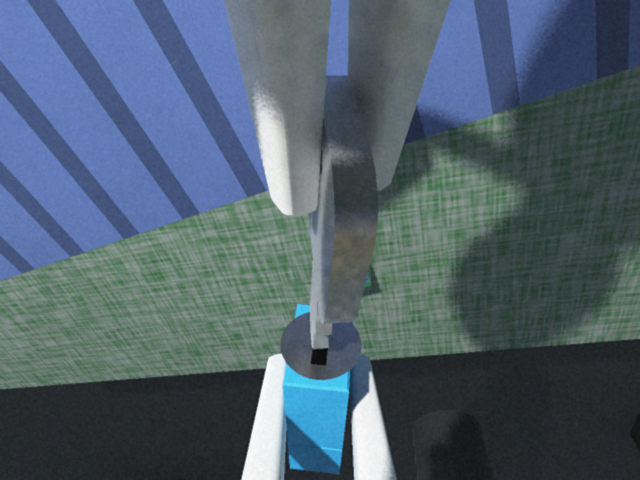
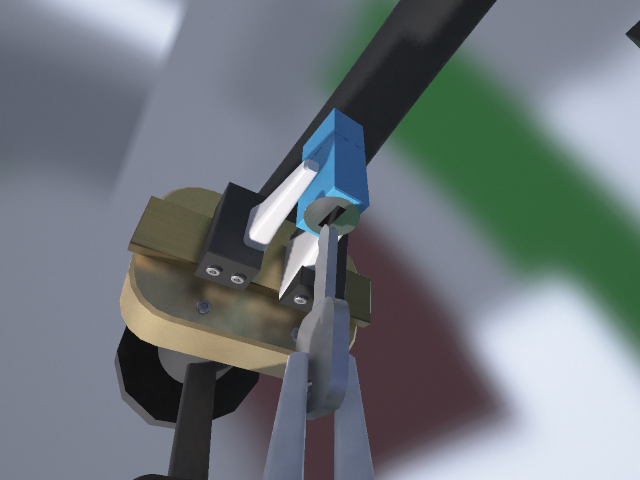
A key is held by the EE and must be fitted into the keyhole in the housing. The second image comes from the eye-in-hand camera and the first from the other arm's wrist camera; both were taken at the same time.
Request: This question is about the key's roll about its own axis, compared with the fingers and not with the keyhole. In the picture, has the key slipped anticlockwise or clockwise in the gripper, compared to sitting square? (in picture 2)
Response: clockwise
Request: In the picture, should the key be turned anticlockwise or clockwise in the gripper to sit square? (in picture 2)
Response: anticlockwise
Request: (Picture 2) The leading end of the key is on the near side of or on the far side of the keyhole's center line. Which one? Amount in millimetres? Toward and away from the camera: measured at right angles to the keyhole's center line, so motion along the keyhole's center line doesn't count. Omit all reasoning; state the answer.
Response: far side, 1 mm
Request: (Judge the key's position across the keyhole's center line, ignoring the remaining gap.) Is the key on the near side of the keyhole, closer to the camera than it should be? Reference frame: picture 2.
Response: No
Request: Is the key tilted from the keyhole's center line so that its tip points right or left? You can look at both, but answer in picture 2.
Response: right
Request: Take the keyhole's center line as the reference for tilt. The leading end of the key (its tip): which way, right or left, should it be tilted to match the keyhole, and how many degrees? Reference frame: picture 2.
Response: Left, 2°
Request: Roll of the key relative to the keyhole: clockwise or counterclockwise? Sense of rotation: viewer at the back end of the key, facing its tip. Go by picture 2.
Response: counterclockwise
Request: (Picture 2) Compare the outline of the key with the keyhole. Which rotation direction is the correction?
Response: Clockwise
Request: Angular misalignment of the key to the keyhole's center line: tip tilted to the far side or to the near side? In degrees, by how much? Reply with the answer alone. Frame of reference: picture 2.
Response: near side, 9°
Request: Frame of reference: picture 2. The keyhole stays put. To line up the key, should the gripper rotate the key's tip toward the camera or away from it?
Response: Rotate the tip 9° away from the camera.
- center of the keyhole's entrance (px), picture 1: [320, 342]
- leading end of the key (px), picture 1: [318, 339]
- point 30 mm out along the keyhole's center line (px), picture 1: [324, 212]
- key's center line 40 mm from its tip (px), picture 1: [337, 158]
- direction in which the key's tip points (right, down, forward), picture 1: [-0.05, 0.65, 0.76]
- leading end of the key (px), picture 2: [327, 228]
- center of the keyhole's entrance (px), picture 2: [331, 217]
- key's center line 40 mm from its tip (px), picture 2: [316, 388]
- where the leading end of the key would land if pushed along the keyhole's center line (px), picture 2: [327, 219]
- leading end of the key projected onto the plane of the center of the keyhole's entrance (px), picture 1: [318, 348]
